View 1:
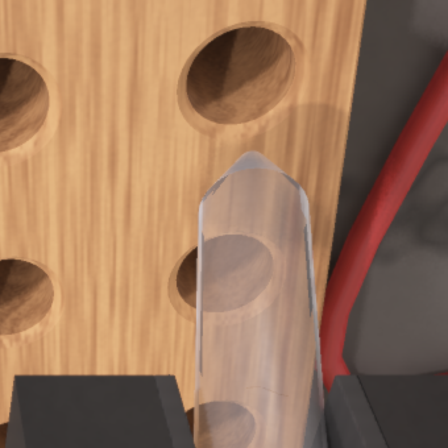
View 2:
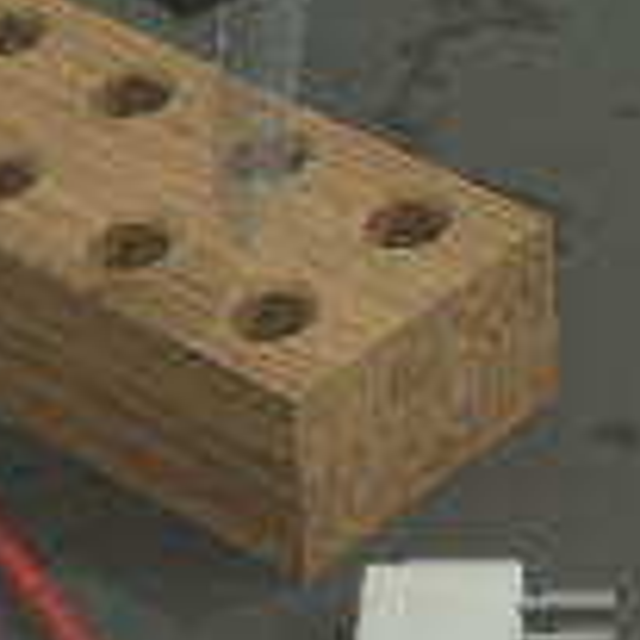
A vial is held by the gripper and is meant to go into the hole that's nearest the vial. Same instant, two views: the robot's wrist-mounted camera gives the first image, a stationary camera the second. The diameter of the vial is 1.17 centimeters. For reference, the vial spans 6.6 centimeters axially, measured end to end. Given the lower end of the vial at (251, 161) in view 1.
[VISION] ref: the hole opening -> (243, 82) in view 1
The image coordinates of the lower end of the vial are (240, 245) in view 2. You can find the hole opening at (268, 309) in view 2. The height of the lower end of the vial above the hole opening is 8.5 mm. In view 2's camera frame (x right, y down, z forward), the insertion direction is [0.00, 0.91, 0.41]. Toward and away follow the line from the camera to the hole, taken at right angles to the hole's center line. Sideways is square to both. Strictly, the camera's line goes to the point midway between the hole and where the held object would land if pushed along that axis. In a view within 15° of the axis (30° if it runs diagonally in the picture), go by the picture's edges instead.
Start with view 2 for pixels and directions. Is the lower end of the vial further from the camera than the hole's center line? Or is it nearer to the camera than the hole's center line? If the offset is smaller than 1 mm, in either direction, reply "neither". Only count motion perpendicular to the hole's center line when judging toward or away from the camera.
further

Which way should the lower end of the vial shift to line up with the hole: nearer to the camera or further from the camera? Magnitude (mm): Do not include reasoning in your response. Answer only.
nearer, 4 mm

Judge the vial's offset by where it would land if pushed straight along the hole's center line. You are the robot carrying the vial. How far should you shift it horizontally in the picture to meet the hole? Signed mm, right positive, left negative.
+3 mm

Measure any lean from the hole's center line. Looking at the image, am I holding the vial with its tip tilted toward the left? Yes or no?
Yes

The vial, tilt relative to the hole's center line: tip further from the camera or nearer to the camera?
nearer

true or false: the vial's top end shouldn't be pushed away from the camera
true

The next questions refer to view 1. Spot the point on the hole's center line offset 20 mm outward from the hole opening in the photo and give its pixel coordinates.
(284, 174)

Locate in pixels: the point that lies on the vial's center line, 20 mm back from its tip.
(254, 264)

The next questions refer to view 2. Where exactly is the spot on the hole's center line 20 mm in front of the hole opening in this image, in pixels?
(261, 192)

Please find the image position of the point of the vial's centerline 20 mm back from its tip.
(252, 117)

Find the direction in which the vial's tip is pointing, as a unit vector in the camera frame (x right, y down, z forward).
[-0.12, 0.96, 0.26]

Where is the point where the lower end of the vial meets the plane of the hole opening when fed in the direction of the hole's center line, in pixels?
(243, 294)

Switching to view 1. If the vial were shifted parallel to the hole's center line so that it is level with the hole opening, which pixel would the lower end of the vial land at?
(235, 123)
